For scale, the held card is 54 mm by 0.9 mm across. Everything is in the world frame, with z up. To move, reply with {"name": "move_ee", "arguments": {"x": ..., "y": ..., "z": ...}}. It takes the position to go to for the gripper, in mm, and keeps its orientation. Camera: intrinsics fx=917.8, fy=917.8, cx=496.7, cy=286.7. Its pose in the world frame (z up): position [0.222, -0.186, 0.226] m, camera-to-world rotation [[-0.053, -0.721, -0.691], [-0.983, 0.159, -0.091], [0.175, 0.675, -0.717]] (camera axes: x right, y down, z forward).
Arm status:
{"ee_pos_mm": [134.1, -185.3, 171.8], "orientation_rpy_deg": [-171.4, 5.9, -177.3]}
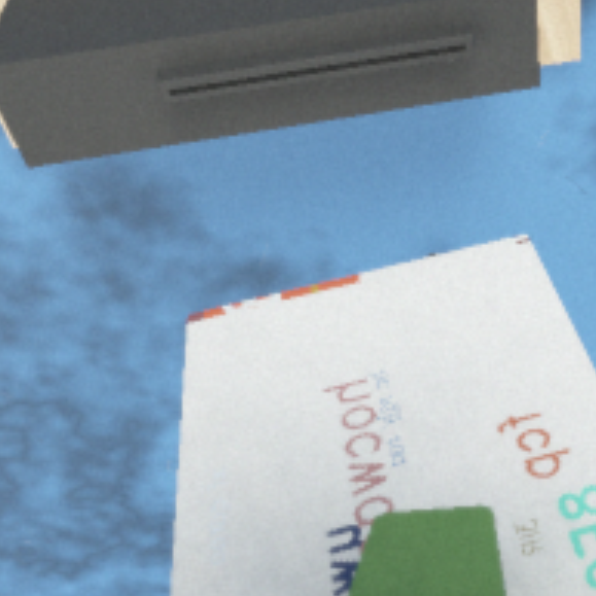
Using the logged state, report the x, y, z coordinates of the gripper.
[134.1, -185.3, 171.8]

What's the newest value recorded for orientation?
[-171.4, 5.9, -177.3]

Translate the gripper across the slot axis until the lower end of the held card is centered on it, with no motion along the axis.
{"name": "move_ee", "arguments": {"x": 145.8, "y": -182.5, "z": 171.8}}
